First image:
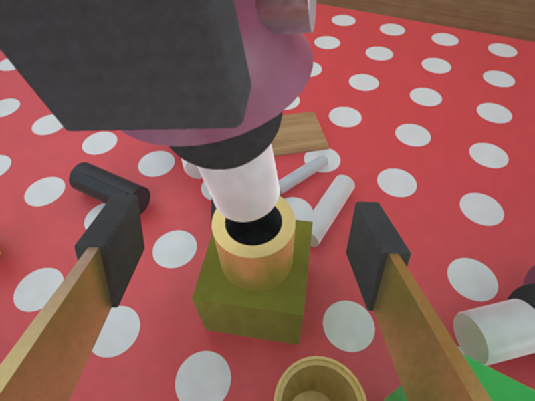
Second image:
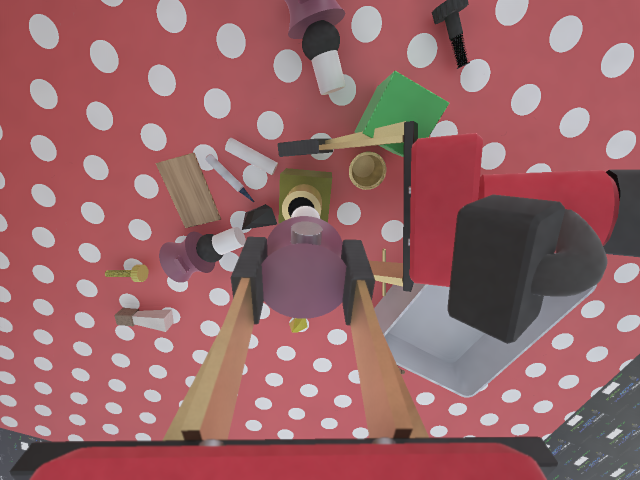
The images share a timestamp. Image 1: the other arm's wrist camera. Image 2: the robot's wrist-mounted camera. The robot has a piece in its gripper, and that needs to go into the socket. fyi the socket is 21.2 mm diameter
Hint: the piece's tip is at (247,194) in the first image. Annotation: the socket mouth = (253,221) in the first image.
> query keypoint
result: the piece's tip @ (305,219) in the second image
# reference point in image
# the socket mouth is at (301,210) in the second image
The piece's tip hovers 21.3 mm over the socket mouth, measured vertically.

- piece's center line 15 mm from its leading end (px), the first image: (237,163)
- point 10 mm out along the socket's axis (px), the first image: (252,204)
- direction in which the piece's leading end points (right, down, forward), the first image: [0.14, 0.57, 0.81]
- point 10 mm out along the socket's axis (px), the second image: (300,213)
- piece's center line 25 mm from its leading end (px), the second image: (305,235)
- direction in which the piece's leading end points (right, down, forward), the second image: [-0.03, -0.48, 0.88]
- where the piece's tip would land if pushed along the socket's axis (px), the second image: (307,210)
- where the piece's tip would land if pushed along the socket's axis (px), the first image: (251,232)

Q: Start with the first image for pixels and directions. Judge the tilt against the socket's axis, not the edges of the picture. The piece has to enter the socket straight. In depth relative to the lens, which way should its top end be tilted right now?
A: Away from the lens

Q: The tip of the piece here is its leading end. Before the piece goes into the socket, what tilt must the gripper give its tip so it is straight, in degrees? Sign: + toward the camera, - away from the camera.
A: +2.8°

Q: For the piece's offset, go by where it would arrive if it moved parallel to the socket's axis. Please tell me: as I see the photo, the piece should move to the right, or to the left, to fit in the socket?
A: To the right

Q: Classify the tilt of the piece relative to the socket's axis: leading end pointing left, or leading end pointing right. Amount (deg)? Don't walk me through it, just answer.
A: 7.2° right

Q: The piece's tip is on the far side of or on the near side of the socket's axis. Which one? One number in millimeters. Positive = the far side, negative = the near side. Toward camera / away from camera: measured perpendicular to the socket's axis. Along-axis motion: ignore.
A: -5.0

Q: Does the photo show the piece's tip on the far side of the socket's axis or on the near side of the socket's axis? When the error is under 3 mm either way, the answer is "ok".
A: near side
